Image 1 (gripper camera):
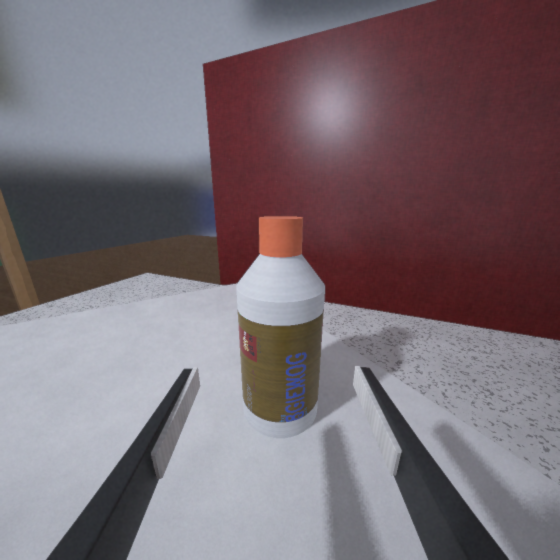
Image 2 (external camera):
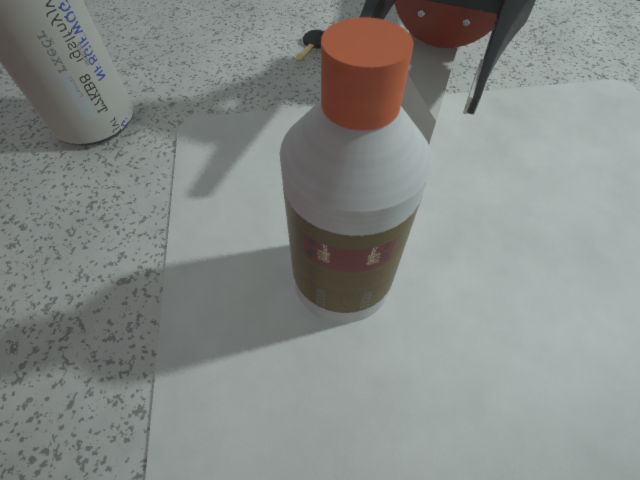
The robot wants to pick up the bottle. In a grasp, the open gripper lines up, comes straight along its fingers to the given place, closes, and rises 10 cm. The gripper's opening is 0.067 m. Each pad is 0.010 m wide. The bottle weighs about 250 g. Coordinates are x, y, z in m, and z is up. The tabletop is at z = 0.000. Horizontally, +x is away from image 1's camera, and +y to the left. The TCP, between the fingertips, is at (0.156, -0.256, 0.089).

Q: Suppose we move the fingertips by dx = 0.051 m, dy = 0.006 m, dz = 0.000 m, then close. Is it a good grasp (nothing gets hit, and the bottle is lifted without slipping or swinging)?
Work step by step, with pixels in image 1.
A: Open fingertips: (216, 320) and (321, 319)
Their height above the table: 0.089 m
Way in: clear.
The fingers overlap it by 0.011 m from their tips.
They meet a corner or a slope.
That's too steep for friction to hold.
Answer: No
